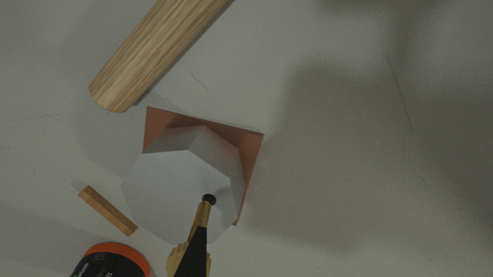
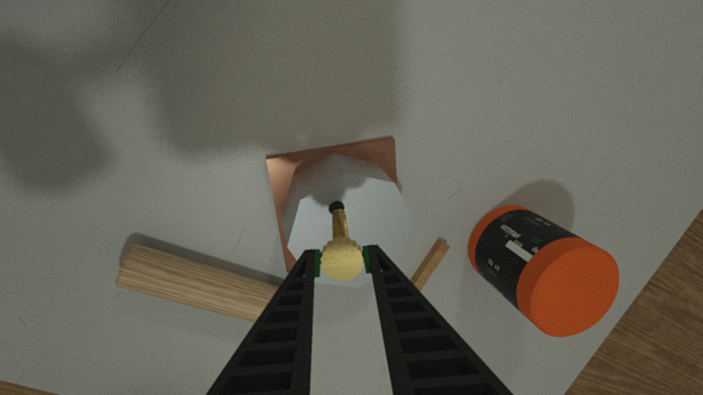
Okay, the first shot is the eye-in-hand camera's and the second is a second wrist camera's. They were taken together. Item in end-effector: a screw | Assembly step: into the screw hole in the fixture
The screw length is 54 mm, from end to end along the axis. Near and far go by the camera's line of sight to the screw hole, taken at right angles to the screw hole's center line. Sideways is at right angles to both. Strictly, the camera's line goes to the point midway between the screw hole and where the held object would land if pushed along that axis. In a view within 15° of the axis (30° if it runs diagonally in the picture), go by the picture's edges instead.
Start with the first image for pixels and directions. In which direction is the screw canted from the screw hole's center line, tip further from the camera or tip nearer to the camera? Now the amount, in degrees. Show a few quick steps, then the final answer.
If it were straight, the screw would be seen about 41° from end-on
It's seen about 30° from end-on
Its back end leans 41 - 30 = 11° nearer to the camera, so its tip points further from the camera
Final answer: further, 11 degrees
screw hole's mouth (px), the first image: (209, 199)
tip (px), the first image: (204, 206)
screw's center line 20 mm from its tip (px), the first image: (199, 224)
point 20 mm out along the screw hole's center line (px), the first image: (200, 221)
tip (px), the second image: (338, 215)
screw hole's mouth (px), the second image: (336, 208)
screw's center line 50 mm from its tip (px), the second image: (341, 257)
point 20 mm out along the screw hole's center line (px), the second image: (344, 223)
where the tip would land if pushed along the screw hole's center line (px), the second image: (336, 210)
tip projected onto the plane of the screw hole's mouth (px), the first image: (207, 199)

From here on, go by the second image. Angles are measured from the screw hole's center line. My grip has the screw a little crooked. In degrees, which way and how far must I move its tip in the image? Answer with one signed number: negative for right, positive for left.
9°

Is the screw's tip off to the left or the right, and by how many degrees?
The right, 9°
